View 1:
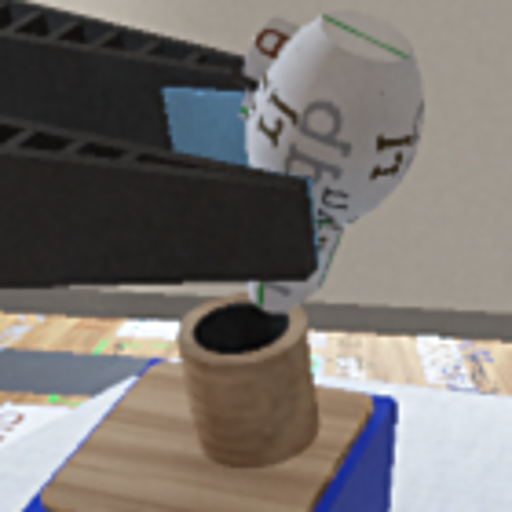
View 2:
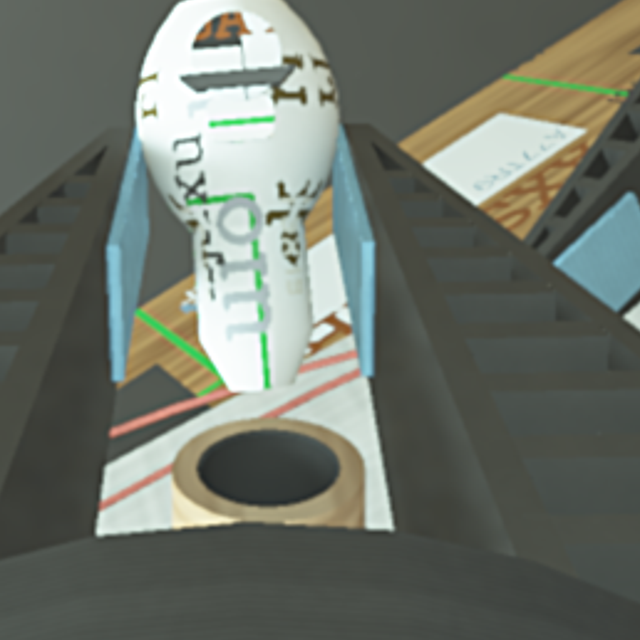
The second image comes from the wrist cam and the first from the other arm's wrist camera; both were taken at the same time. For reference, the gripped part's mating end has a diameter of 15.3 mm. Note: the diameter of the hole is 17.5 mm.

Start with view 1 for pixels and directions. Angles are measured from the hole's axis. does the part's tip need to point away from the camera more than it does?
no
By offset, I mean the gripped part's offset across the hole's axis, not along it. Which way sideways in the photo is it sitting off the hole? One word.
right
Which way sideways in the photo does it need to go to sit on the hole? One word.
left
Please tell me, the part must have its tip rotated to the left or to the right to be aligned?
To the right.
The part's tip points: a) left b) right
a
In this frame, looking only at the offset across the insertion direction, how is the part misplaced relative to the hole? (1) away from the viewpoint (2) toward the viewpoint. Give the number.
2
